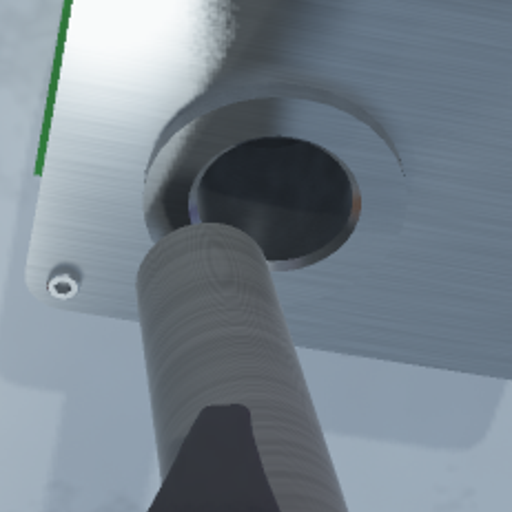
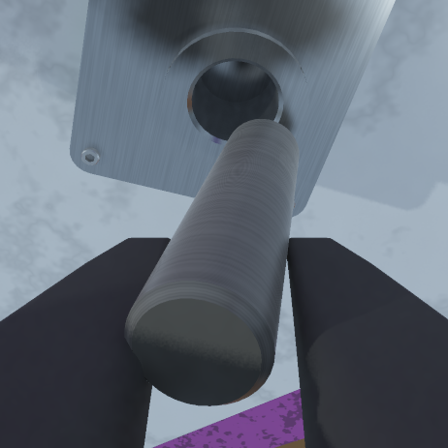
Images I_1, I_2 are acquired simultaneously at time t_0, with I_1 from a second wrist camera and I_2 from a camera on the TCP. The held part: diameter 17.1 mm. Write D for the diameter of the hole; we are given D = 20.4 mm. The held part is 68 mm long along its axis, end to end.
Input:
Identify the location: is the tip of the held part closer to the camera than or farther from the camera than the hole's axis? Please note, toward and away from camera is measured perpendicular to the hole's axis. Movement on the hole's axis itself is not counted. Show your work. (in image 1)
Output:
Image 1: tip at [201, 275], hole at [274, 206]
Image 2: tip at [262, 152], hole at [235, 104]
Let g be the gap along the axis, d the offset away from image 1's camera, and s the offset to the right in image 1
s ≈ -9.5 mm
In image 1 it looks 8.2 mm out along the axis: 0.65 g + 0.76 d + 0.04 s = 8.2
In image 2 it looks 6.8 mm across the axis (right is positive): 1.0 d + 0.03 s = 6.8
Solving: g = 4.9 mm, d = 7.1 mm
Answer: farther

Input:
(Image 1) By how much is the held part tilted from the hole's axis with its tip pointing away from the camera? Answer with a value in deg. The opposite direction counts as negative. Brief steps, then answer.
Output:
If it were straight, the held part would be seen about 44° from end-on
It's seen about 35° from end-on
Its tail end leans 44 - 35 = 9° closer to the camera, so its tip points farther from the camera
Answer: +9

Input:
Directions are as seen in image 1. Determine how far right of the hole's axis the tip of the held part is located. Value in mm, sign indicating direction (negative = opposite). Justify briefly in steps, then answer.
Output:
Tip at [201, 275], hole at [274, 206]
Gap along the axis ≈ 4.9 mm
Pushed straight in, it lands at [202, 248]
Its miss has a component of 73.0 px left
Scale that way ≈ 7.65 px/mm
Offset = 73.0 / 7.65 = 9.5 mm
Answer: -9.5

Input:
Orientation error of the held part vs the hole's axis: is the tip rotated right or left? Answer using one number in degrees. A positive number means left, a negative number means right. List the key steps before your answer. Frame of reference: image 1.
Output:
Tip at [201, 275]
20 mm back along its center line: [225, 380]
If it were straight, that would be at [196, 405]
The difference has a component of 29.0 px right
At about 8.94 px/mm, that's 29.0 / 8.94 = 3.2 mm
Its tail end leans asin(3.2 / 20) = 9° that way, so its tip points left
Answer: +9
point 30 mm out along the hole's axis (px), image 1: [284, 396]
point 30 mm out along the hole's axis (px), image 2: [233, 171]
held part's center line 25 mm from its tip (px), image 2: [248, 195]
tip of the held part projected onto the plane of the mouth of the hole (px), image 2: [262, 142]
